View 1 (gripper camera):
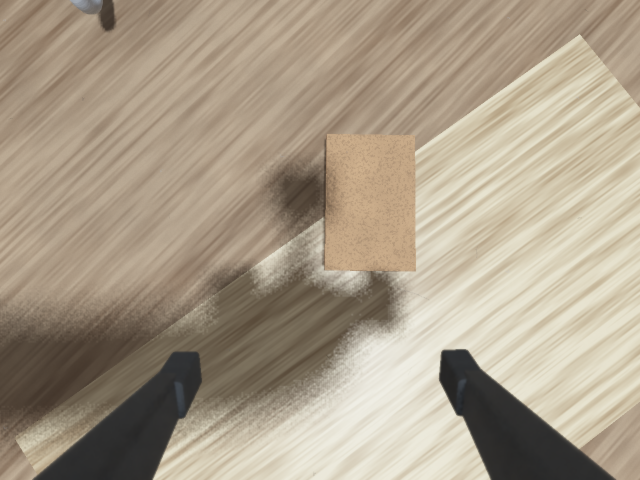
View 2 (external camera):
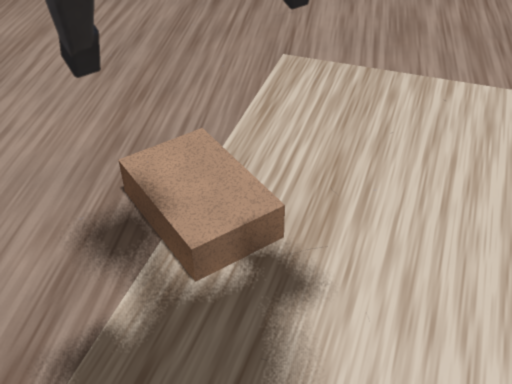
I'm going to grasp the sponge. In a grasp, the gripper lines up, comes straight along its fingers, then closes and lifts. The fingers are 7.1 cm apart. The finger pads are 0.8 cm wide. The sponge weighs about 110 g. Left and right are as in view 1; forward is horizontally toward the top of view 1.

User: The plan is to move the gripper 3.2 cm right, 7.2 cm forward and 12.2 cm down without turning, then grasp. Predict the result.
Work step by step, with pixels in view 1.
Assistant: Open fingertips: [314, 203] and [426, 202]
Their height above the table: 3.5 cm
Way in: clear.
Between the pads: nothing. They close 0.9 cm short of it.
Answer: The fingers miss it, and close on air.

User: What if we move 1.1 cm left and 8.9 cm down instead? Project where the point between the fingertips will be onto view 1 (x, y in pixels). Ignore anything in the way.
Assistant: [299, 325]

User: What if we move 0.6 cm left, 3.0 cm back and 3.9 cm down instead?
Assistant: [304, 420]
